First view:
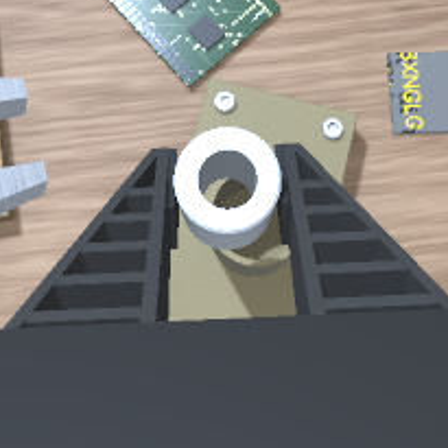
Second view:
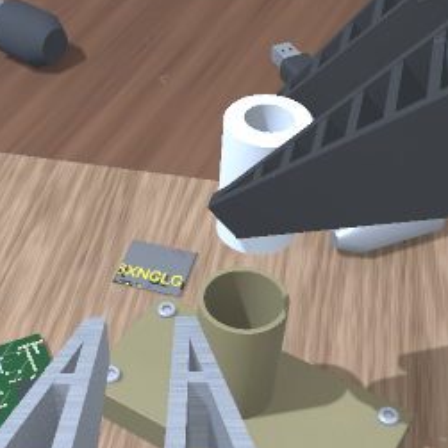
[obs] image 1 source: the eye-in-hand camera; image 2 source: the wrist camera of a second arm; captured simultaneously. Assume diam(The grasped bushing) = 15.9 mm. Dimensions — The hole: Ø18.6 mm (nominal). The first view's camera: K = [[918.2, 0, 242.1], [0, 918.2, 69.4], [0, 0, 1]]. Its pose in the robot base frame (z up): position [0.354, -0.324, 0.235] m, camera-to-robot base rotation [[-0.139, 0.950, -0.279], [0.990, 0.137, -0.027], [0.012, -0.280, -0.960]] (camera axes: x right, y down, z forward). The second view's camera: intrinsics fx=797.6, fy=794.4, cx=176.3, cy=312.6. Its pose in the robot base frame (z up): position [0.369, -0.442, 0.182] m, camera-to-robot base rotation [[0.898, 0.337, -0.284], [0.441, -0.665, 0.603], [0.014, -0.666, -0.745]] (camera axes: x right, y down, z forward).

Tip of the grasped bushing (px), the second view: (256, 227)
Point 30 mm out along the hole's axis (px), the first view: (262, 190)

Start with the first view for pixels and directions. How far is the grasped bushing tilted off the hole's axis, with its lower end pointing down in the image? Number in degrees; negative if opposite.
0

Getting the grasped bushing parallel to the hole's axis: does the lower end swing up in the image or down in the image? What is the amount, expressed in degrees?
0°
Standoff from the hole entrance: 28.0 mm
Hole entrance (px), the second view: (243, 299)
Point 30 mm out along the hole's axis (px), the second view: (255, 199)
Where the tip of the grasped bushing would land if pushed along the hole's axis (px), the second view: (245, 319)
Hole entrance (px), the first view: (257, 213)
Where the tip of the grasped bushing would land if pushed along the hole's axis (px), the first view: (227, 222)
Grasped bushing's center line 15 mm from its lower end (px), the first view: (227, 190)
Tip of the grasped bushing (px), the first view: (227, 203)
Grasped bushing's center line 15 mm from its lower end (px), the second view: (263, 167)

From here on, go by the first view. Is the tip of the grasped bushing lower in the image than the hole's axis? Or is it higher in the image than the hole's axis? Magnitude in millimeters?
1.9 mm lower
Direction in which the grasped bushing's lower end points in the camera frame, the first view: [-0.02, 0.28, 0.96]
